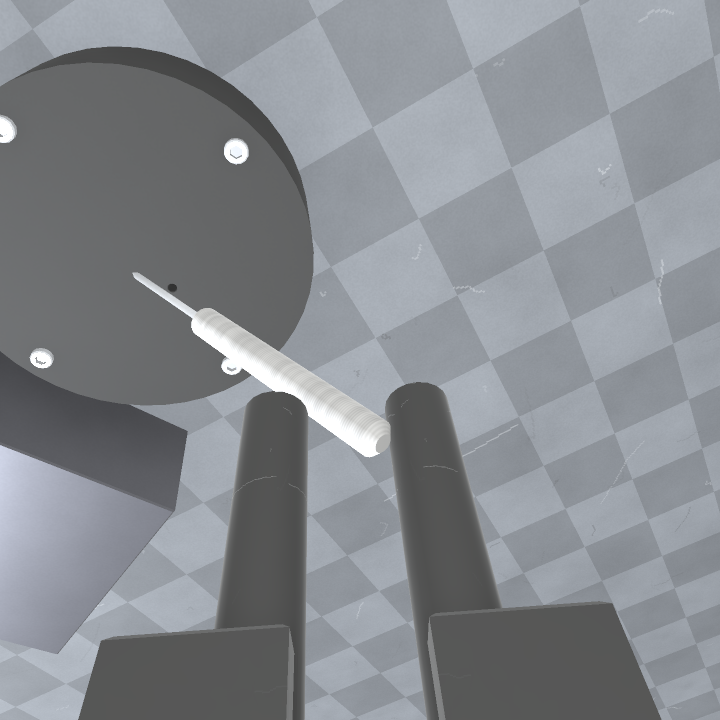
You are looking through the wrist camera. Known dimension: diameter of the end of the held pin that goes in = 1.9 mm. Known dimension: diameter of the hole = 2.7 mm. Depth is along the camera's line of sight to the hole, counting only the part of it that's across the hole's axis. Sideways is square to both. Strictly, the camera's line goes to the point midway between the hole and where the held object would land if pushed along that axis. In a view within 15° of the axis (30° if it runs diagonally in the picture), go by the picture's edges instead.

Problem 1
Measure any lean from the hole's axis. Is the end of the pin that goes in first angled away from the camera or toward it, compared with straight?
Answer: away
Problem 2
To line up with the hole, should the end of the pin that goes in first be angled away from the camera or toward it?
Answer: toward
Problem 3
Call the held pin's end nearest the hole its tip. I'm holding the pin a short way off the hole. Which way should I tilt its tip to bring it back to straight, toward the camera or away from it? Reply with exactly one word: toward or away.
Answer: toward
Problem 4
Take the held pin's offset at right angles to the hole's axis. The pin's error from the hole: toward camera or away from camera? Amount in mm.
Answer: Toward camera, 5.9 mm.
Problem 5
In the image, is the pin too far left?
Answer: Yes
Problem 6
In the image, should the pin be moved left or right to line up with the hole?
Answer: Right
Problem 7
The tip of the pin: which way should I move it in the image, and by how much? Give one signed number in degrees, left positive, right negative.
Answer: -29°
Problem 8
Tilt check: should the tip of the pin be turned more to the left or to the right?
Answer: right
